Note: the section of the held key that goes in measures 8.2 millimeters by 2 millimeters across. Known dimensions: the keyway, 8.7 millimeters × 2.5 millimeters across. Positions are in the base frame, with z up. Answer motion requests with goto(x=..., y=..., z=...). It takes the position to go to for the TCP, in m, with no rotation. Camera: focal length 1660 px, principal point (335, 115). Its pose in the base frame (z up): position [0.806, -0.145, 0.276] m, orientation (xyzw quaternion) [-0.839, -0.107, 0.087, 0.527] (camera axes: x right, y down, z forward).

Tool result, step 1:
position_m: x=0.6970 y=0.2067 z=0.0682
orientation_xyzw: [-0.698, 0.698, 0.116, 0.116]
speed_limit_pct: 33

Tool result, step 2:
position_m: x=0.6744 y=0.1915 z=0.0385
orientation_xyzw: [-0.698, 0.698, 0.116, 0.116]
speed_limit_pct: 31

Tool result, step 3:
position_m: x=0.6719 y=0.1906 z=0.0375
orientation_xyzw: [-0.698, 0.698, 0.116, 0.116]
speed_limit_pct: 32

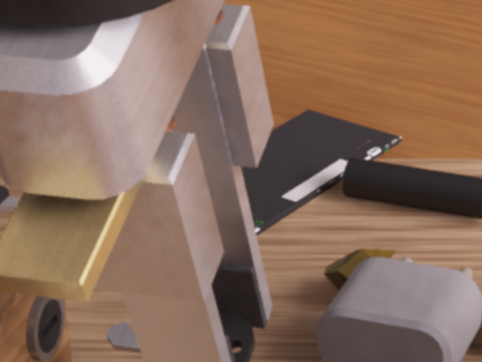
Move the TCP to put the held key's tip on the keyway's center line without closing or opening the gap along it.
goto(x=0.6719, y=0.1907, z=0.0374)
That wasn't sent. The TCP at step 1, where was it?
x=0.6970 y=0.2067 z=0.0682
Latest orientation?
[-0.698, 0.698, 0.116, 0.116]
